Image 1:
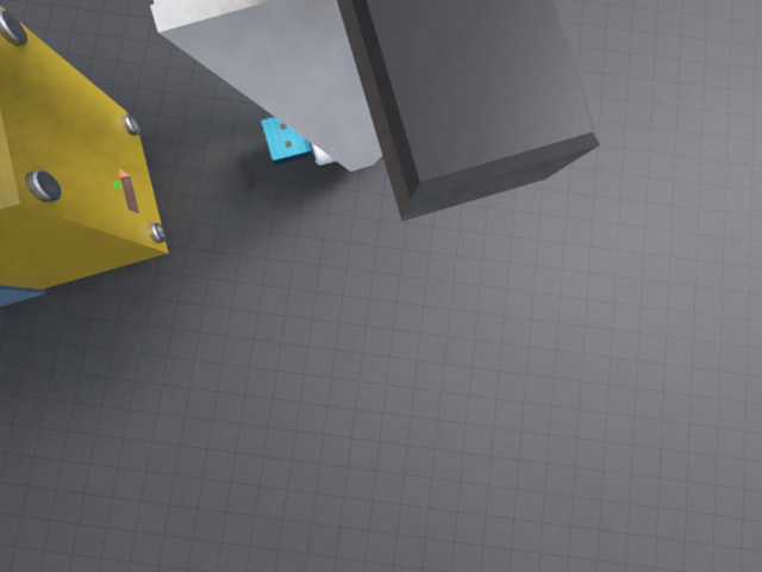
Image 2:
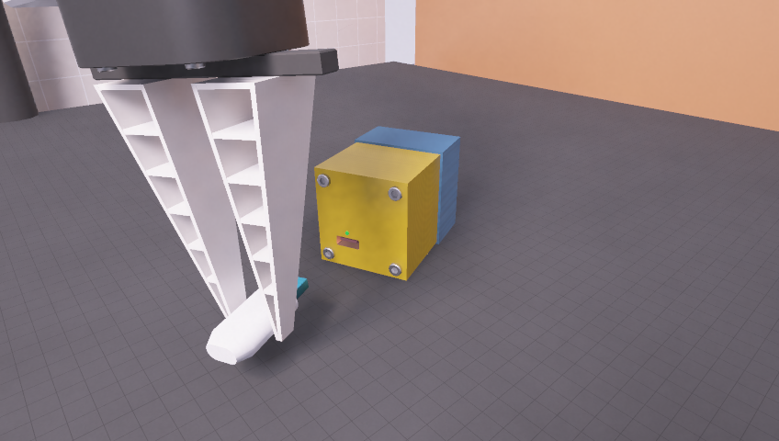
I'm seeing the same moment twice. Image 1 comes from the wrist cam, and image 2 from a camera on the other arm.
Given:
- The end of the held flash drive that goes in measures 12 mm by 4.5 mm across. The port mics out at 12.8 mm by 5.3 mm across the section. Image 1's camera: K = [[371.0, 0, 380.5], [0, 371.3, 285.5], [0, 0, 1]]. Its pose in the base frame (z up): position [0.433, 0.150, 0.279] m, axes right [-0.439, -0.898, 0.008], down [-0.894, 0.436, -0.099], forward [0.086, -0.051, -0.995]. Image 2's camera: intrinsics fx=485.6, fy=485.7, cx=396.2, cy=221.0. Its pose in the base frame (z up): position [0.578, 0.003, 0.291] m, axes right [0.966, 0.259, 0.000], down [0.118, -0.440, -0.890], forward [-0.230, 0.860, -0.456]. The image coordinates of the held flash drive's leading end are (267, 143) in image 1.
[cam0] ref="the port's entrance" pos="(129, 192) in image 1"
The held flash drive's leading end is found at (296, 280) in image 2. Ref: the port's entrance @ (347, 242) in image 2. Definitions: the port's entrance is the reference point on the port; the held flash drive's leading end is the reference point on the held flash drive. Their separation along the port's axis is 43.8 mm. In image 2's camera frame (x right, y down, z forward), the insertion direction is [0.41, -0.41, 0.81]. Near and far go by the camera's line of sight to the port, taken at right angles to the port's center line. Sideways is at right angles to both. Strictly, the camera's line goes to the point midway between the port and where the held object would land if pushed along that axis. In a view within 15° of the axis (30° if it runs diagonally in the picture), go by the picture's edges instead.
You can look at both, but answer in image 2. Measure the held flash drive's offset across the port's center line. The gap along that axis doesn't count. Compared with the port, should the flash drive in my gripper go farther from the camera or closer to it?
It should go farther from the camera.
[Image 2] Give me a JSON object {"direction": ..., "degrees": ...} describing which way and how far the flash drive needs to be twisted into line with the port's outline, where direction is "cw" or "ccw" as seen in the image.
{"direction": "cw", "degrees": 5}
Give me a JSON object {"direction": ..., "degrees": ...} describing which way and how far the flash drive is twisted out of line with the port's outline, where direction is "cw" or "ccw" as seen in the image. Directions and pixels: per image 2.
{"direction": "ccw", "degrees": 5}
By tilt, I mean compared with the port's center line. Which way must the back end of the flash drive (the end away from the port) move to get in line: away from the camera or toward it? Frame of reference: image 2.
Toward it
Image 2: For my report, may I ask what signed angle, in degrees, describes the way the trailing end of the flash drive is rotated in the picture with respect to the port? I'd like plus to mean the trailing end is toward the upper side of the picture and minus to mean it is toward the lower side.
-2°
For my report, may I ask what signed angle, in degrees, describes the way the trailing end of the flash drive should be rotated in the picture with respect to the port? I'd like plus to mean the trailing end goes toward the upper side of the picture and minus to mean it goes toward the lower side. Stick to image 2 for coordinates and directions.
+2°
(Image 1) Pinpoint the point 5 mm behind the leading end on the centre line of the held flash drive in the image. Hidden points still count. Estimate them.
(284, 139)
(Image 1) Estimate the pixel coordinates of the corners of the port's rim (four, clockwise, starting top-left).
(118, 168), (130, 175), (139, 214), (128, 209)
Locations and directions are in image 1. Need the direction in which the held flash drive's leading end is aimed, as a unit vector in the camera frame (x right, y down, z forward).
[-0.95, 0.28, -0.09]
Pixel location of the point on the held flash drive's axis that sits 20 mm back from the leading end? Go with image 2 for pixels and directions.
(266, 309)
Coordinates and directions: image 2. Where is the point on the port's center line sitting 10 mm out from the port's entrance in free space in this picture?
(337, 252)
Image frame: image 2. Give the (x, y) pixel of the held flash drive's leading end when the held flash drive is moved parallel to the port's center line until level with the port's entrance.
(348, 234)
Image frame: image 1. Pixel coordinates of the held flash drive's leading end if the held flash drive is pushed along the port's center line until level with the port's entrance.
(118, 185)
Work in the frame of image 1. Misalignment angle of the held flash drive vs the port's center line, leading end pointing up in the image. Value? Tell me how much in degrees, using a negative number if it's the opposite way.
1
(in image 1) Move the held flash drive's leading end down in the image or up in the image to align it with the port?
down
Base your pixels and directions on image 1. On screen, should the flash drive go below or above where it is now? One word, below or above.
below
